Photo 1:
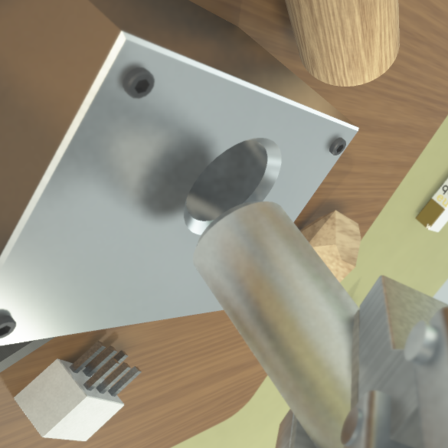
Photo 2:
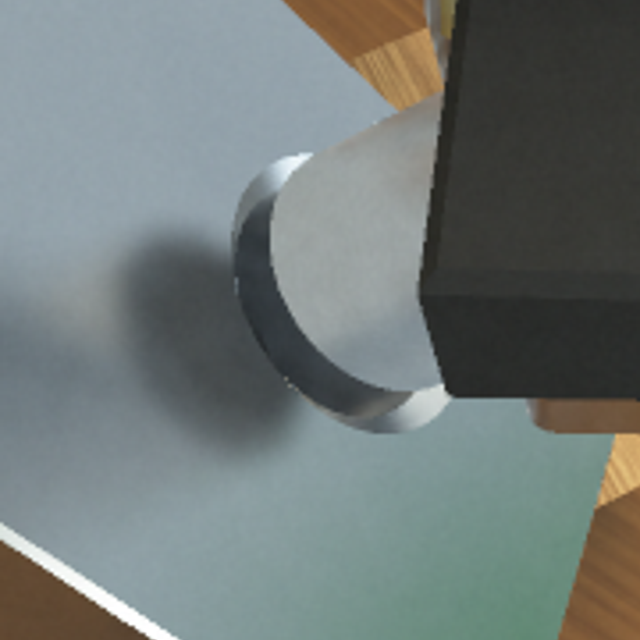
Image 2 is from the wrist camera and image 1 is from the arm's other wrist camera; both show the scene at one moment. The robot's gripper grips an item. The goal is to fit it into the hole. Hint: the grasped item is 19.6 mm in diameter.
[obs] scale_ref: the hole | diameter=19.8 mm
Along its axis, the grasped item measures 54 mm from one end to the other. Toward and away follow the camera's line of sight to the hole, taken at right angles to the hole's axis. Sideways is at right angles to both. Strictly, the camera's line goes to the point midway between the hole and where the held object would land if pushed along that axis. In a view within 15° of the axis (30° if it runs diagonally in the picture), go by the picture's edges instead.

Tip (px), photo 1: [234, 230]
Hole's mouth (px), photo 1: [235, 188]
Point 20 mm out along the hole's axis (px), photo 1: [303, 254]
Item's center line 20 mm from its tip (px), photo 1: [293, 312]
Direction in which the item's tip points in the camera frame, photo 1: [-0.59, -0.74, 0.33]
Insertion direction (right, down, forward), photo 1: [-0.70, -0.65, 0.30]
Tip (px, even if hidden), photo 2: [368, 275]
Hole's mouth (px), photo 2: [354, 294]
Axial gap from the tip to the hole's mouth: 7.5 mm
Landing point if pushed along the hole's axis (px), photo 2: [300, 305]
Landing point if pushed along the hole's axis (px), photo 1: [209, 206]
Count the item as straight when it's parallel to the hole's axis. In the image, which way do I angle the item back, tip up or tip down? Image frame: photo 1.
Tip down
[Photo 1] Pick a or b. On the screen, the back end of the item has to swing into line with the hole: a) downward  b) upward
b
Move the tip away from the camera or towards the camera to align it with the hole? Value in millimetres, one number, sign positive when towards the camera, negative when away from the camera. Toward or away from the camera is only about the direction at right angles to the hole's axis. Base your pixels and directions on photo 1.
-1.7
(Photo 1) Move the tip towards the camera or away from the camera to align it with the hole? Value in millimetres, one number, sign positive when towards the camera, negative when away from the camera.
-1.7
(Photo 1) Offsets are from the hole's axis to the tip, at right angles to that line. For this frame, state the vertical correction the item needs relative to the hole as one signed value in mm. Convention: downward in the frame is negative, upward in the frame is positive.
+5.9 mm
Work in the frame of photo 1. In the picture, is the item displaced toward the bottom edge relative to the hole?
Yes
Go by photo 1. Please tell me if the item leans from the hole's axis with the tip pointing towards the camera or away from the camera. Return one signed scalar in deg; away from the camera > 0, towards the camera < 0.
1.0
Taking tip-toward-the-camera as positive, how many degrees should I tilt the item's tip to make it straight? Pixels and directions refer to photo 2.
8.2 degrees
